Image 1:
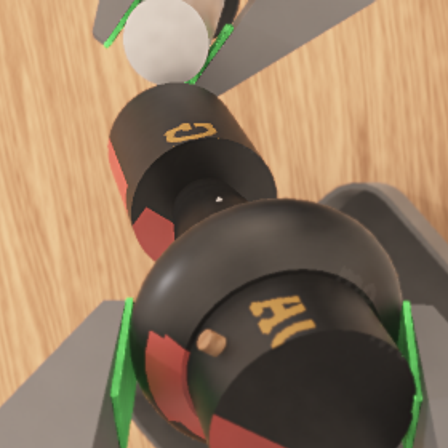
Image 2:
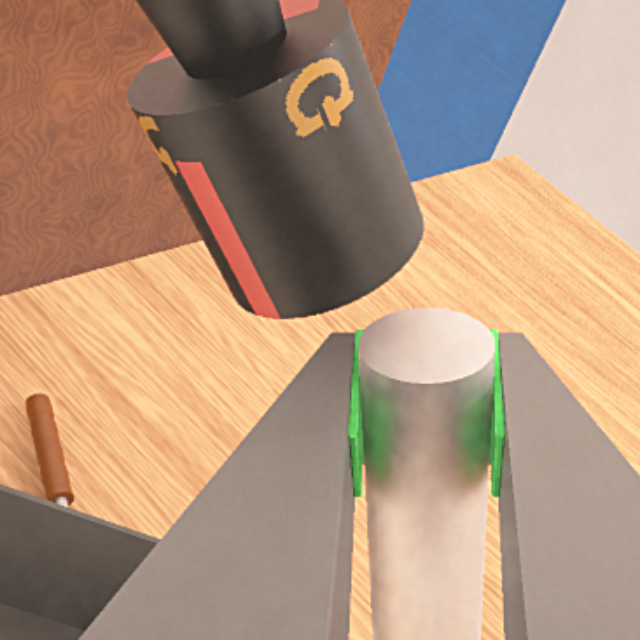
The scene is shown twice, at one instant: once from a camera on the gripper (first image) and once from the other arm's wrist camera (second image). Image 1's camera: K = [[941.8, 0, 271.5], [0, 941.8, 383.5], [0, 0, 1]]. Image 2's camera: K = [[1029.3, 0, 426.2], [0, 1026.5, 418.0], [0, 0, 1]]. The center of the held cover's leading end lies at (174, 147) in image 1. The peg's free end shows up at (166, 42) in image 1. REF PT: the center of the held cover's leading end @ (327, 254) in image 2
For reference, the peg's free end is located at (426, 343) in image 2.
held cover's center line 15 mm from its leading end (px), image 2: (272, 131)
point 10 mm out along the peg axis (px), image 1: (159, 54)
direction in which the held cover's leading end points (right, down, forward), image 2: [0.30, 0.70, 0.65]
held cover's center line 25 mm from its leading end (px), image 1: (208, 214)
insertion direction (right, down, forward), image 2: [0.00, 0.79, 0.61]
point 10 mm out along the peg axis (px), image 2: (426, 255)
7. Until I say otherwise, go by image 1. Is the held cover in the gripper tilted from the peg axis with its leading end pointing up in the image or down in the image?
up
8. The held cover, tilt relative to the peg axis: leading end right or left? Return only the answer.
left
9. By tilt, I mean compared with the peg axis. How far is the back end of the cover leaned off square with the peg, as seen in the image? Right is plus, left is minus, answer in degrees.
16°
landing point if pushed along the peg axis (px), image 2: (329, 282)
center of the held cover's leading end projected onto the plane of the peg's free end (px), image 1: (175, 142)
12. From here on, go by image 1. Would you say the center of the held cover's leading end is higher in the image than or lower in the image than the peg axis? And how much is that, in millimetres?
16.1 mm lower
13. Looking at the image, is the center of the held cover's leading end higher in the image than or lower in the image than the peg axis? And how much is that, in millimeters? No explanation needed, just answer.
16.1 mm lower
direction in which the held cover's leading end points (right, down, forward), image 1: [-0.28, -0.58, 0.77]
